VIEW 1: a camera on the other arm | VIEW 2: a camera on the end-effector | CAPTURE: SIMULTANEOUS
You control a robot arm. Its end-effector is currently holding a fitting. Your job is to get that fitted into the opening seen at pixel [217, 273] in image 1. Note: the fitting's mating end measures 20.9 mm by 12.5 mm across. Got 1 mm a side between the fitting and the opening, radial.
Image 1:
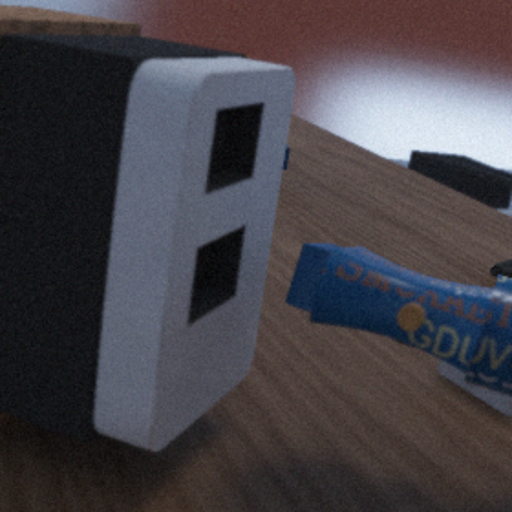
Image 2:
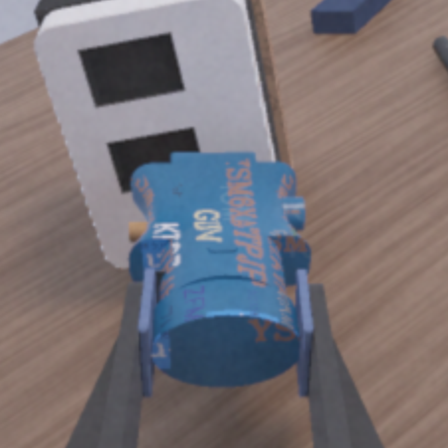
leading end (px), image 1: (305, 270)
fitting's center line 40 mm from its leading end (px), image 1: (493, 331)
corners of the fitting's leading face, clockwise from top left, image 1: (303, 243), (323, 242), (307, 295), (285, 301)
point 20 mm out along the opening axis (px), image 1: (315, 298)
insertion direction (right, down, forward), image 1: [-0.94, -0.20, 0.26]
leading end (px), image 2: (213, 172)
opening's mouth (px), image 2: (157, 161)
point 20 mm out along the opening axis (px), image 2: (152, 197)
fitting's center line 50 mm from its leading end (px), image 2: (223, 298)
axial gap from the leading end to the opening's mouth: 12.9 mm
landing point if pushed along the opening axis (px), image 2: (214, 150)
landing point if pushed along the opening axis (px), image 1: (247, 256)
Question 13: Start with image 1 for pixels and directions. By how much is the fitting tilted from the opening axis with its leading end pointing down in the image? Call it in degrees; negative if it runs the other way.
-5
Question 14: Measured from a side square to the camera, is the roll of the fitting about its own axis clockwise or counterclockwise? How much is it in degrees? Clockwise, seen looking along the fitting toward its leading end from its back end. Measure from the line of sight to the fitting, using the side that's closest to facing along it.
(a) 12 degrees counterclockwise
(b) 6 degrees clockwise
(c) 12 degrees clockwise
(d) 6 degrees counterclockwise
d
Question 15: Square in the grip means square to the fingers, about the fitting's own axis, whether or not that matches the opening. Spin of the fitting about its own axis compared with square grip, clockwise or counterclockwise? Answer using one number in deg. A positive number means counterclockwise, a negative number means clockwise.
0
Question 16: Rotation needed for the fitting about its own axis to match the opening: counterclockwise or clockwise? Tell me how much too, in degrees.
counterclockwise, 12 degrees
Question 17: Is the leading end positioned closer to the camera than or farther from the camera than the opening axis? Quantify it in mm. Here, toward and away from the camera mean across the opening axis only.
farther, 14.7 mm
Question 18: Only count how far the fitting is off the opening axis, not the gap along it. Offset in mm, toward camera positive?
-14.7 mm
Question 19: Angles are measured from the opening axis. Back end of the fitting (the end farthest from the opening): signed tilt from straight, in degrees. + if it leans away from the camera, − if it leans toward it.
4°
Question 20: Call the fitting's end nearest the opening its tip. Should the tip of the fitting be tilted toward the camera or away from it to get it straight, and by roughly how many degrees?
Away from the camera, 4°
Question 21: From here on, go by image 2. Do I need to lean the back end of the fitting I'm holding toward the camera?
Yes.
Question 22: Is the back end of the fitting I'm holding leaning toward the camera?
No.
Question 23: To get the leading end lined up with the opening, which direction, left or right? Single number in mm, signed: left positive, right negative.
14.7
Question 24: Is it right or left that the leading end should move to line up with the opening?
left
